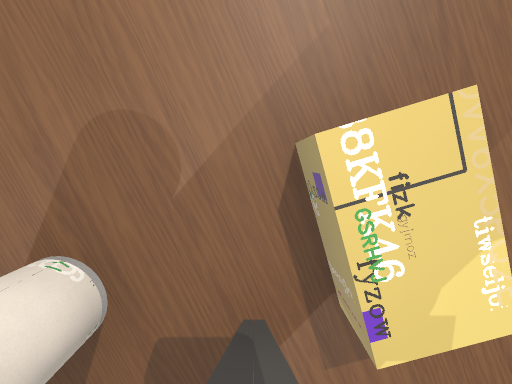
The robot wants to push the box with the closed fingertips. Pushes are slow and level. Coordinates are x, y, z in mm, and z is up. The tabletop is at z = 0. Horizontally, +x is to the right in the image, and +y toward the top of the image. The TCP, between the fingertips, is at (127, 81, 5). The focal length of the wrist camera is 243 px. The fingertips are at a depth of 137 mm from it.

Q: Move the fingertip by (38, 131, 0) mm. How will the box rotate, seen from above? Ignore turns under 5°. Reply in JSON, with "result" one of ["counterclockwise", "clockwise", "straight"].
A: {"result": "clockwise"}
